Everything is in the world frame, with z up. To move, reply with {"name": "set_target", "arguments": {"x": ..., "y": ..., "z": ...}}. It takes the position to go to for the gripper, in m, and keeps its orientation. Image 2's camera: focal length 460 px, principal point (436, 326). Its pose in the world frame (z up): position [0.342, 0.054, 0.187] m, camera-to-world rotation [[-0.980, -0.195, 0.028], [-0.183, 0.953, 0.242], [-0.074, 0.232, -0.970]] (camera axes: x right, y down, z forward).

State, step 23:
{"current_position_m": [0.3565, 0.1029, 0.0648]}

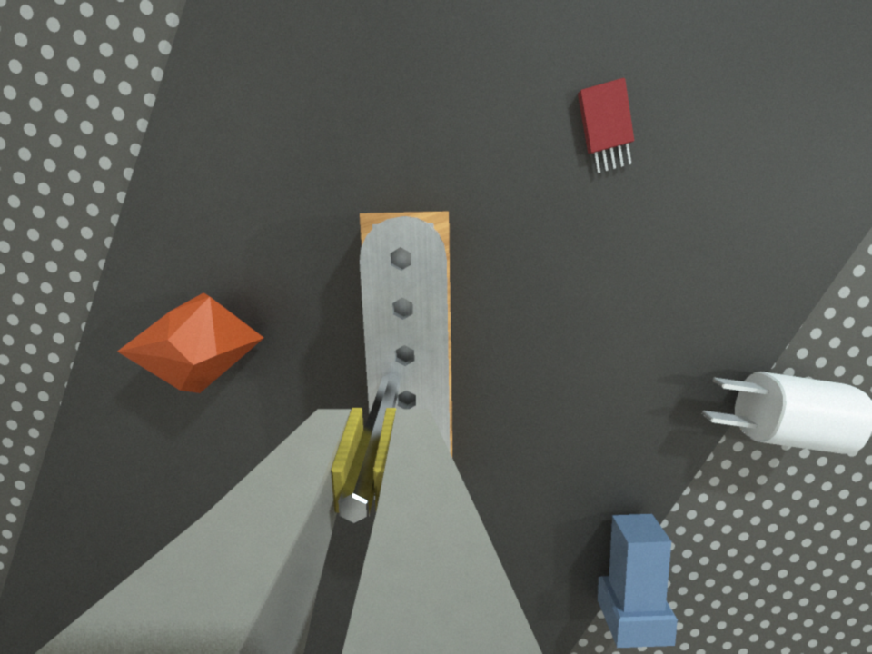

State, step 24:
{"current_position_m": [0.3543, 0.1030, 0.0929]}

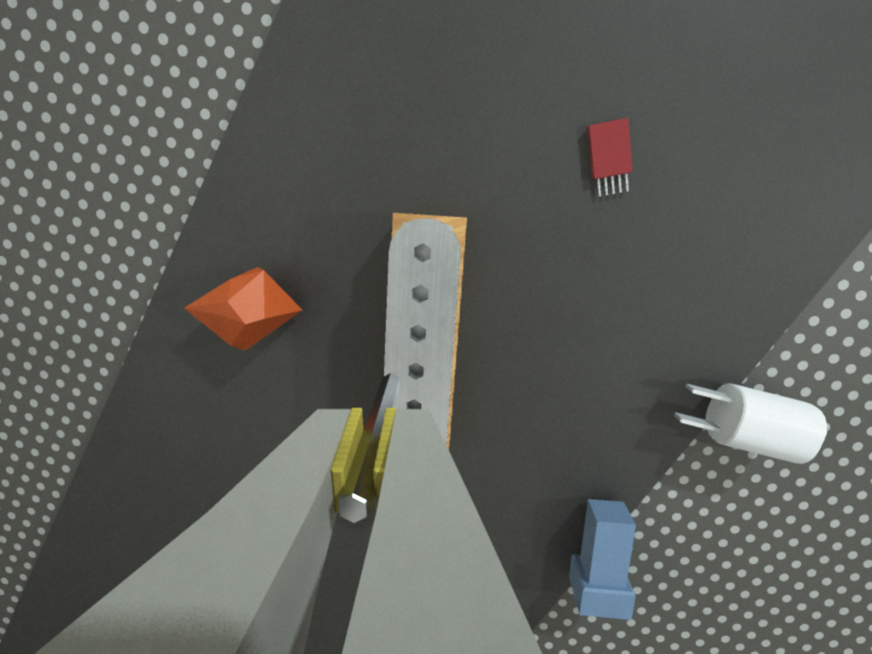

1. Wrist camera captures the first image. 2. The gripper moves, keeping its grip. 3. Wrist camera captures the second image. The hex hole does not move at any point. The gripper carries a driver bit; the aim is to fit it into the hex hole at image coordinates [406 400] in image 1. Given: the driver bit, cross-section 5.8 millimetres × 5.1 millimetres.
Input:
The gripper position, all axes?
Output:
[0.3543, 0.1030, 0.0929]

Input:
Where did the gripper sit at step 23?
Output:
[0.3565, 0.1029, 0.0648]
